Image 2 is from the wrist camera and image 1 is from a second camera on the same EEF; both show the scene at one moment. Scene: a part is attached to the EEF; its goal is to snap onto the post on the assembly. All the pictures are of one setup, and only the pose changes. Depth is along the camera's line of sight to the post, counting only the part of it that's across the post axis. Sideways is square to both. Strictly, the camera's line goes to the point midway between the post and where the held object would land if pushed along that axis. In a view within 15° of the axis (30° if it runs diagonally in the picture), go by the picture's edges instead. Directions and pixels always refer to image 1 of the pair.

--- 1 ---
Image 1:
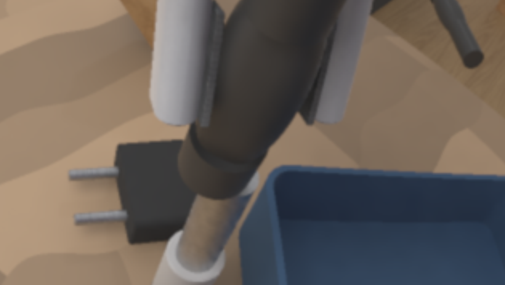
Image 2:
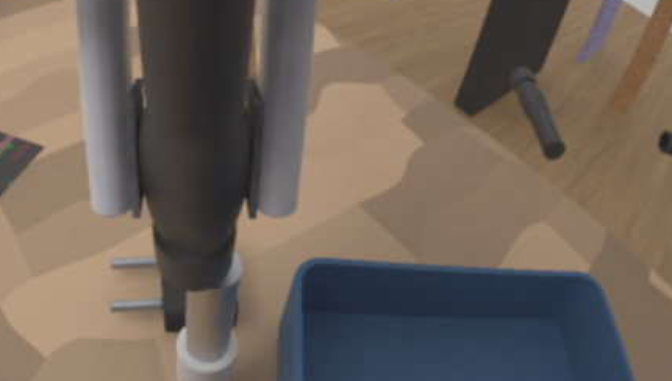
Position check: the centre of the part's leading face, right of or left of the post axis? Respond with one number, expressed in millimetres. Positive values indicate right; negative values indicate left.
-4.6

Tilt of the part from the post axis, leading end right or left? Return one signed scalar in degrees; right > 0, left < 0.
-3

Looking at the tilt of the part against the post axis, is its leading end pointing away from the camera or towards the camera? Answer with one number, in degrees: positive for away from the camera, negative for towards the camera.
8

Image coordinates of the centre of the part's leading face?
(215, 165)

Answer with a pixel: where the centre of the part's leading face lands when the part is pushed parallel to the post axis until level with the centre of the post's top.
(213, 170)

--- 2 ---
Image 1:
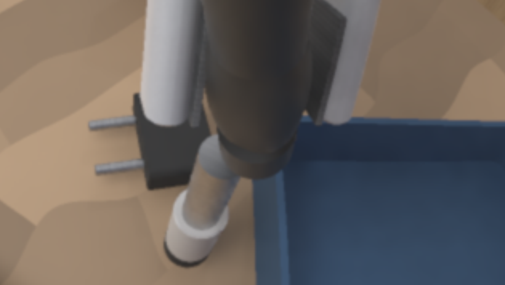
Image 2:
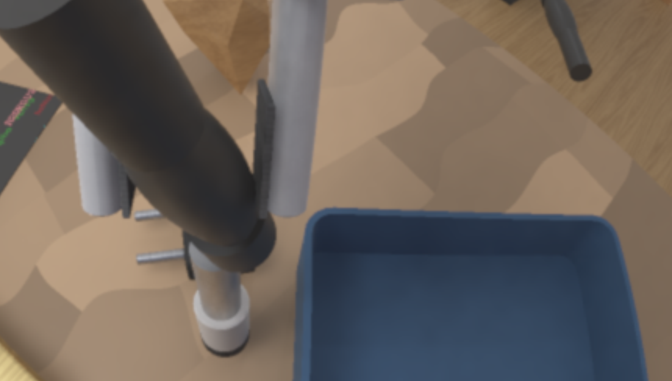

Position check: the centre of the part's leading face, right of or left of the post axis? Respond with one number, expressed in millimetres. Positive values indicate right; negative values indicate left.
6.0

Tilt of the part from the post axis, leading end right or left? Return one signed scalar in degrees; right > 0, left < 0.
8

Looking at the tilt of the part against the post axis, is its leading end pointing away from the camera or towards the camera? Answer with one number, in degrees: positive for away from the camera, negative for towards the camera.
13

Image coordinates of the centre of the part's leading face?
(256, 143)

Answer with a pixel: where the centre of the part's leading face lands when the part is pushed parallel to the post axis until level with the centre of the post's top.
(248, 160)

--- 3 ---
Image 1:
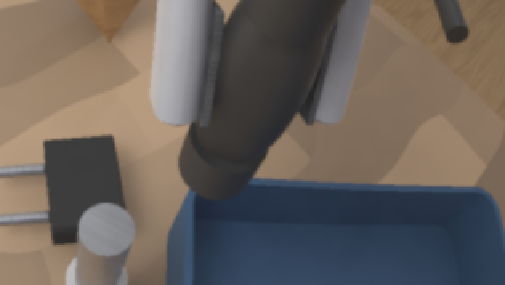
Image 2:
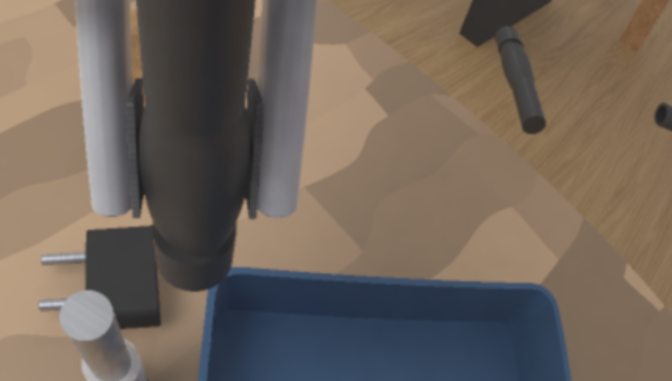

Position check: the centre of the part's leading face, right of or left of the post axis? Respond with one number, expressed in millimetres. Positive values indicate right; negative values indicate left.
17.0

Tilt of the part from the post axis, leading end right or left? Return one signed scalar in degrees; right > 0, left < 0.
0

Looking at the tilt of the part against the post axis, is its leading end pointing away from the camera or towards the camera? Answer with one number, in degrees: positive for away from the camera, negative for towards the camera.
0

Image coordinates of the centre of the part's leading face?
(215, 165)

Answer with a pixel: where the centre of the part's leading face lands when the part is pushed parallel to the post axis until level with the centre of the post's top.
(209, 177)
